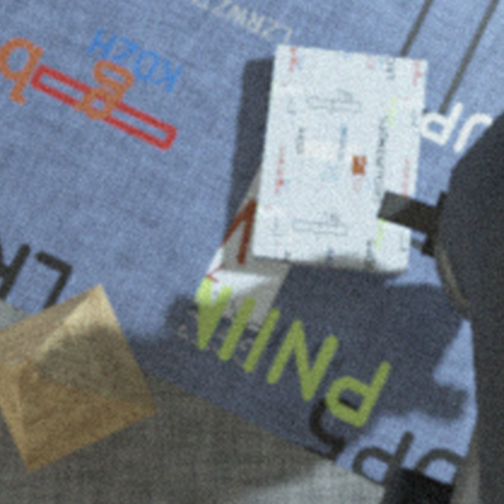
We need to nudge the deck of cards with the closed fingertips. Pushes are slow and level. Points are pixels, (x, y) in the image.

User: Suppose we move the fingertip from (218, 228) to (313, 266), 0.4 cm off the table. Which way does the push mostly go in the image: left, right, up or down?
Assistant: right

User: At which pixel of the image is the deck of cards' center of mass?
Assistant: (340, 160)

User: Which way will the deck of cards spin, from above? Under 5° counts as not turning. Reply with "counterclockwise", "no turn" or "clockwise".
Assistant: counterclockwise
